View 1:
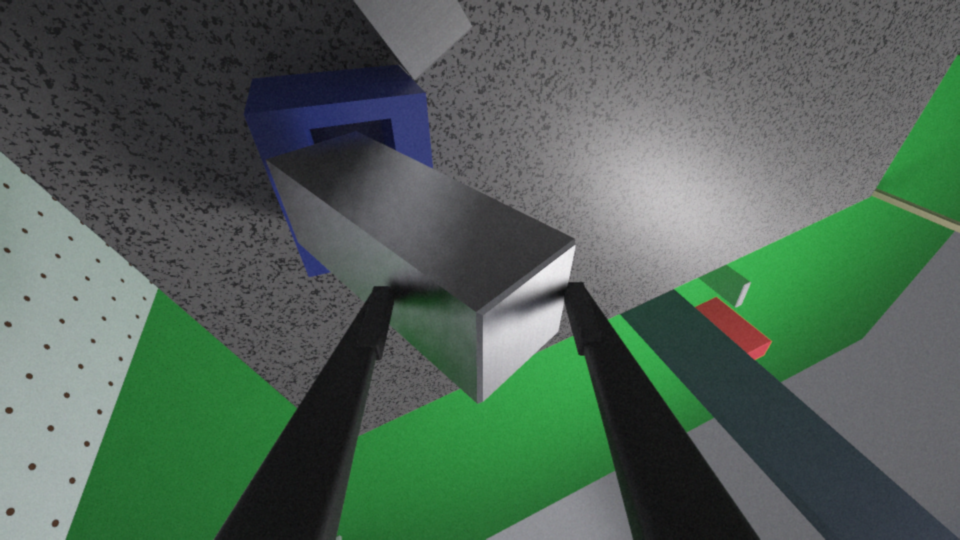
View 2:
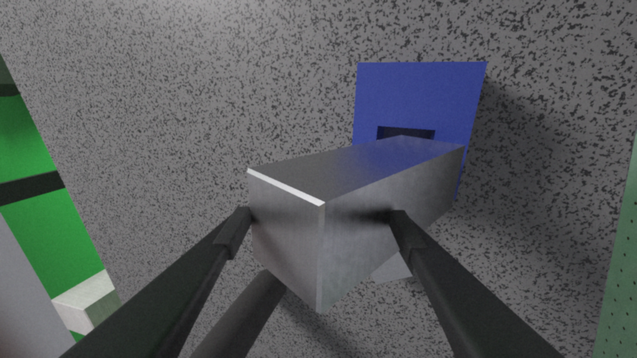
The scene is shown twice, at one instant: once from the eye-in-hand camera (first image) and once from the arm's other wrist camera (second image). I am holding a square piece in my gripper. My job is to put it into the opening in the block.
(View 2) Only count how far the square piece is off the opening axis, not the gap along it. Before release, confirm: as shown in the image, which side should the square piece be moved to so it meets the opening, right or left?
Left
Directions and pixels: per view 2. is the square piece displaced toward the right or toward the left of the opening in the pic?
toward the right
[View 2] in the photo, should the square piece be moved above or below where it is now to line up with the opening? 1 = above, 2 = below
1
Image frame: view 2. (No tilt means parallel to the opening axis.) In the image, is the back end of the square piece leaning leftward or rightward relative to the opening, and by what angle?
Leftward, 24.2°
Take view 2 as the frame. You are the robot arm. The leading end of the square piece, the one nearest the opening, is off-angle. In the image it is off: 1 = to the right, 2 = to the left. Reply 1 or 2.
1
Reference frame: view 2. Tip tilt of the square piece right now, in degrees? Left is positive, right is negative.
-24.2°
